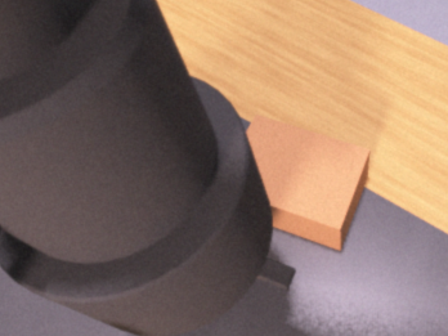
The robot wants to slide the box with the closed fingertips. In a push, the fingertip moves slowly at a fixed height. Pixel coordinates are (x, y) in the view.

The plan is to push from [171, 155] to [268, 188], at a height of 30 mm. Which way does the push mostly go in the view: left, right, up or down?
right

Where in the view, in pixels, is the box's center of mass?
[297, 181]

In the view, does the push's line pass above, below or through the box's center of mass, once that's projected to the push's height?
Below it

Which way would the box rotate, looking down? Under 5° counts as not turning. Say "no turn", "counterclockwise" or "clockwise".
counterclockwise
